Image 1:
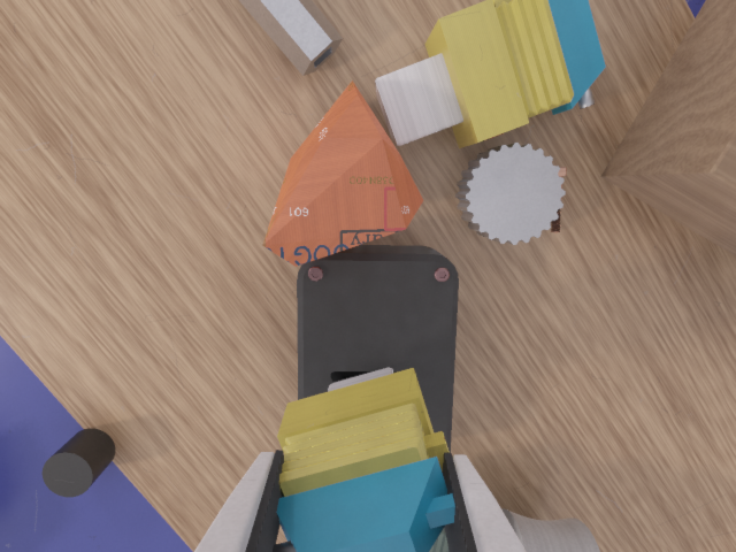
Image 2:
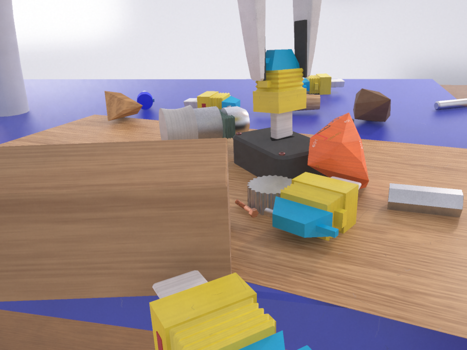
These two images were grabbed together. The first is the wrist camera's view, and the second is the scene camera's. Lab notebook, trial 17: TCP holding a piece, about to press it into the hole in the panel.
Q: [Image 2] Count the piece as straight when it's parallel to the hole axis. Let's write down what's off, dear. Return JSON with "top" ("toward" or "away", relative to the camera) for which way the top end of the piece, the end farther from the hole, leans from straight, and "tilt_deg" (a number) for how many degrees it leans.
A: {"top": "away", "tilt_deg": 5}

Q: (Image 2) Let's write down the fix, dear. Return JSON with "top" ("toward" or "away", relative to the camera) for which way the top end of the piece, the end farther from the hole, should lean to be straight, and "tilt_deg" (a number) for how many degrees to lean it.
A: {"top": "toward", "tilt_deg": 5}

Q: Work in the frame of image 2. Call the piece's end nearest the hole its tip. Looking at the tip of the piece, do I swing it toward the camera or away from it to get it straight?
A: Away
